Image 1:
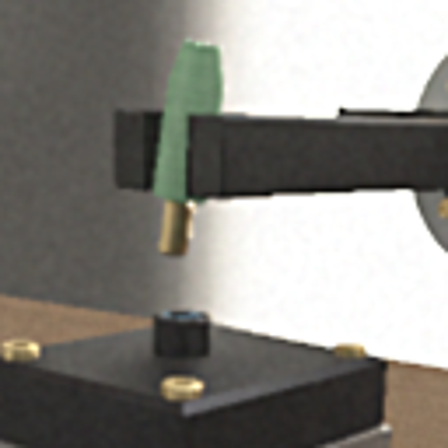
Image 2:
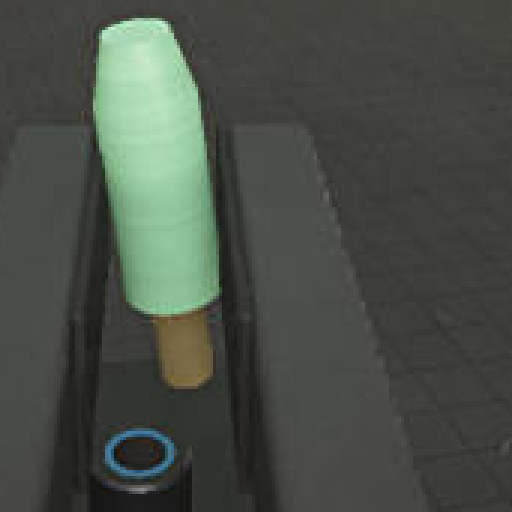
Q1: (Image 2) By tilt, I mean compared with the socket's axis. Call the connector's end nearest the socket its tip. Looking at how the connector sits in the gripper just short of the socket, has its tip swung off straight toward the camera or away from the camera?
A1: Its tip has swung 2.8° away from the camera.
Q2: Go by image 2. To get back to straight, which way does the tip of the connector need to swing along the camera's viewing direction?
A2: Toward the camera
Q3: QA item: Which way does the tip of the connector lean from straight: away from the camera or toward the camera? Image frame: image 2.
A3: The tip leans 2.8° away from the camera.
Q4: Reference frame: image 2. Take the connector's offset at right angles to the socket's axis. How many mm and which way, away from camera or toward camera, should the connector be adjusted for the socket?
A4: 2.1 mm away from the camera.
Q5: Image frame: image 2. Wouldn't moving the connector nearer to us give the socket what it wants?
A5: No
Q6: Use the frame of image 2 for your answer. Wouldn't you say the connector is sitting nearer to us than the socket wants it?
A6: Yes
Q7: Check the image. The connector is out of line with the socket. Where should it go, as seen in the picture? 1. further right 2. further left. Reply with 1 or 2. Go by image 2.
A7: 2
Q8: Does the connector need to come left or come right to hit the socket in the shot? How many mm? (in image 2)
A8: Left, 5.3 mm
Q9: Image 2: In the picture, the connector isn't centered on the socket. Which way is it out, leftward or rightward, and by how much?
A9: Rightward, 5.3 mm
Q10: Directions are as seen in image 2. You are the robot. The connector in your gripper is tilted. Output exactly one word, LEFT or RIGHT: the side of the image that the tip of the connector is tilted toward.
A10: RIGHT
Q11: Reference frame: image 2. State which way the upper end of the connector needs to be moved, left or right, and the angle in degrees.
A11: Right, 7.6 degrees
